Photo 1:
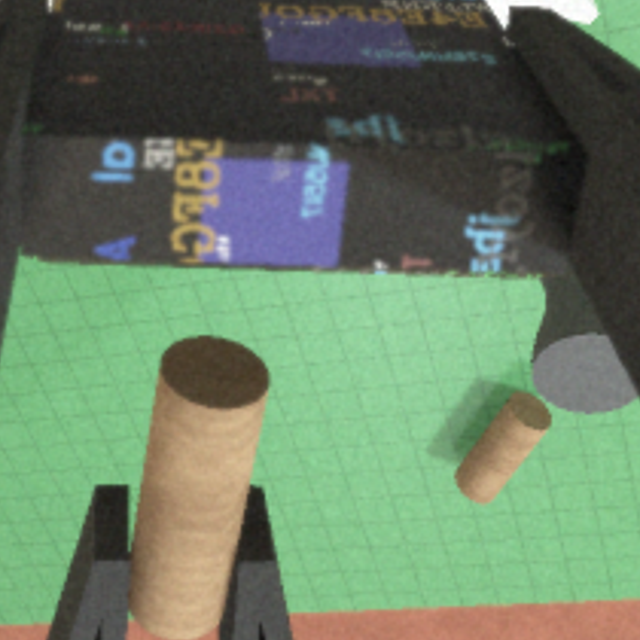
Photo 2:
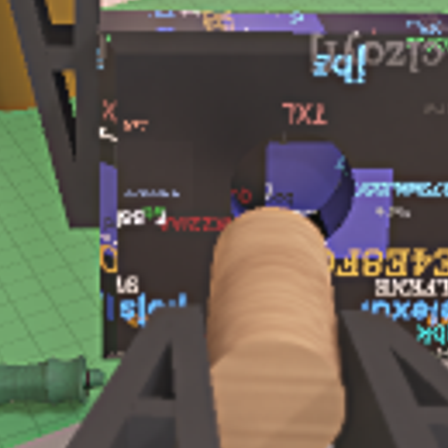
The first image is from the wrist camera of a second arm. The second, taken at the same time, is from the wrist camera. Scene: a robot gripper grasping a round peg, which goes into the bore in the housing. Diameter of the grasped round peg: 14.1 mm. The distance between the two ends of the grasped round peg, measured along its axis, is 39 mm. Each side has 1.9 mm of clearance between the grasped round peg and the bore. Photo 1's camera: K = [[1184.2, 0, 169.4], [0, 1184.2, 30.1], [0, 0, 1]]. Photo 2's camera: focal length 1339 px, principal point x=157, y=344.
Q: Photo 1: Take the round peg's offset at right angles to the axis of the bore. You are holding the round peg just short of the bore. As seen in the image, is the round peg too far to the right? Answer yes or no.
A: No

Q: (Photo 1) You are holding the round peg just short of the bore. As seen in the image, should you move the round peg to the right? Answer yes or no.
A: Yes

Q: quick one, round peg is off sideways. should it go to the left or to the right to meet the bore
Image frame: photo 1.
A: to the right

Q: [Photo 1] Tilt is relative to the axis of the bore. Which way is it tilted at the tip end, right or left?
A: right

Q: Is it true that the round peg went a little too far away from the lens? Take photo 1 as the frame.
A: No

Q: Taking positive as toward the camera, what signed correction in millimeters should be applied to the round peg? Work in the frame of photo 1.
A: -1 mm
